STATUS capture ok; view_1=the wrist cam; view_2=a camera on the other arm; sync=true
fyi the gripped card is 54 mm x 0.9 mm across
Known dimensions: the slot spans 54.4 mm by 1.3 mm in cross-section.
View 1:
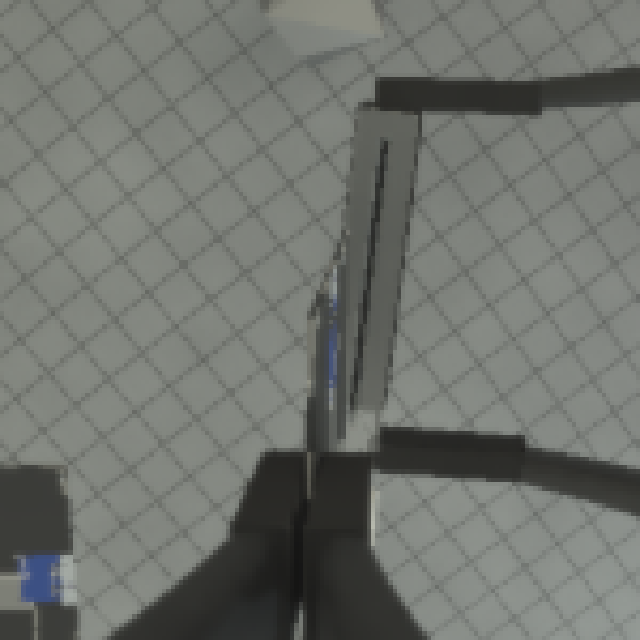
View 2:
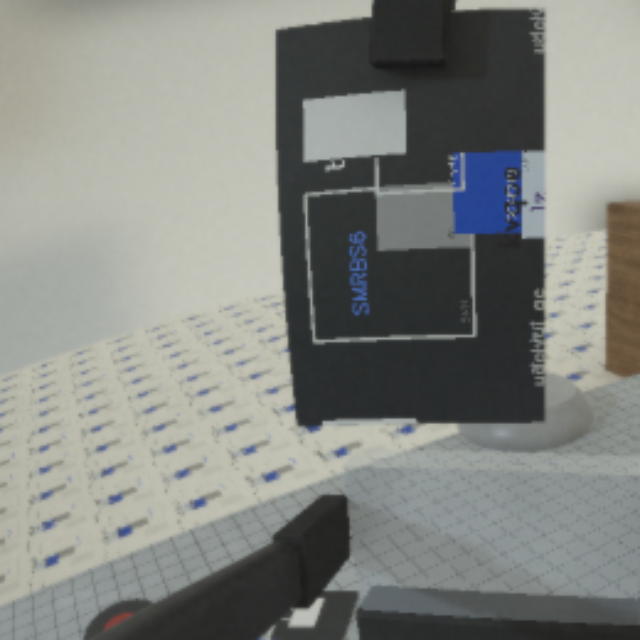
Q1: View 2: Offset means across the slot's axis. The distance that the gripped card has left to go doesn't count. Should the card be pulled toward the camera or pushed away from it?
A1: pulled
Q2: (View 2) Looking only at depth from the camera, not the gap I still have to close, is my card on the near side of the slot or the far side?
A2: It's on the far side.
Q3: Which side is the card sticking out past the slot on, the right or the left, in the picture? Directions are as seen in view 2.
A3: left
